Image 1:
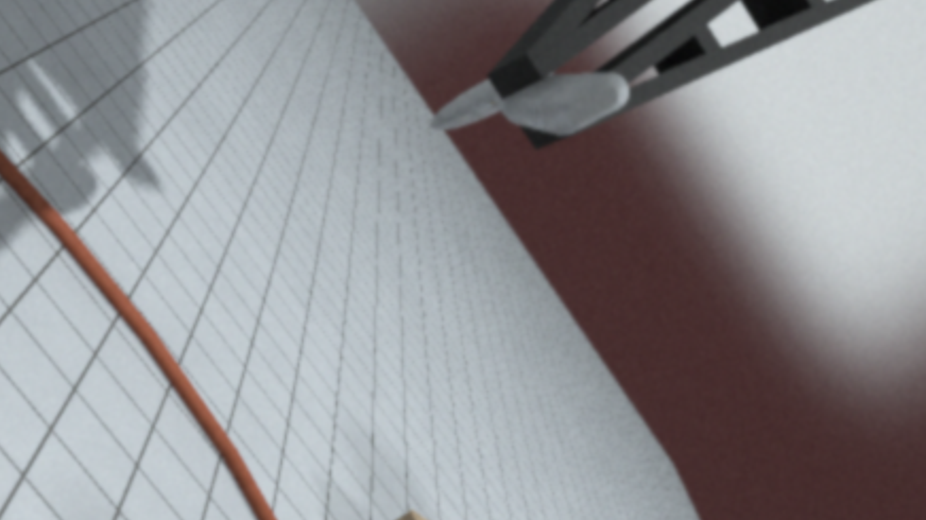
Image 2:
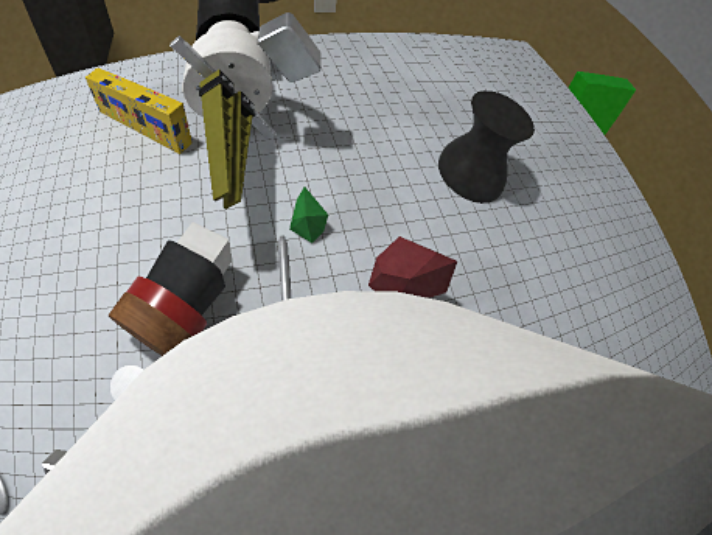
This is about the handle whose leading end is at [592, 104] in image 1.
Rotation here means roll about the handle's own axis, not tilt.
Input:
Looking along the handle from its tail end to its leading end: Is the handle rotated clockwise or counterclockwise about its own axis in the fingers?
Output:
counterclockwise
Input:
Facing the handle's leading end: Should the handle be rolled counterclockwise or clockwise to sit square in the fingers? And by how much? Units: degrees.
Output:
7° counterclockwise
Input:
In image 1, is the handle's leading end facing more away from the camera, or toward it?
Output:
toward
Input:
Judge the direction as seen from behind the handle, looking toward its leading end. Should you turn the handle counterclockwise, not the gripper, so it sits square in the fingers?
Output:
no
